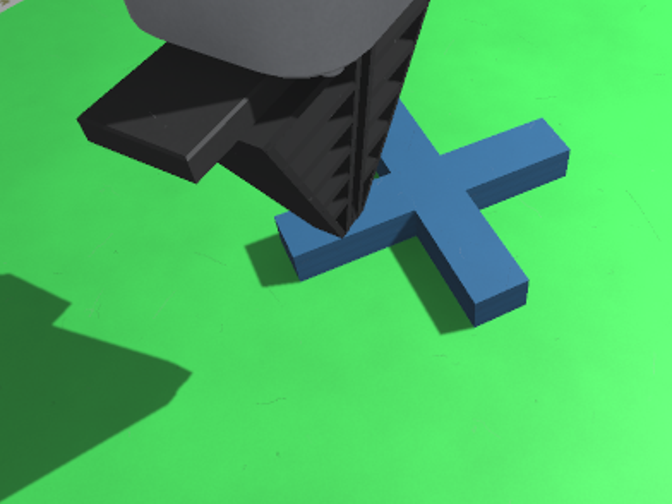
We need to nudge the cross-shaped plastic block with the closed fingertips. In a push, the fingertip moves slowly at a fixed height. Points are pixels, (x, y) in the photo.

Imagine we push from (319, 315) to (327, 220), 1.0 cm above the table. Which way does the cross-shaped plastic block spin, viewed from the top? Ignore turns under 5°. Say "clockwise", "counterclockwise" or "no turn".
clockwise
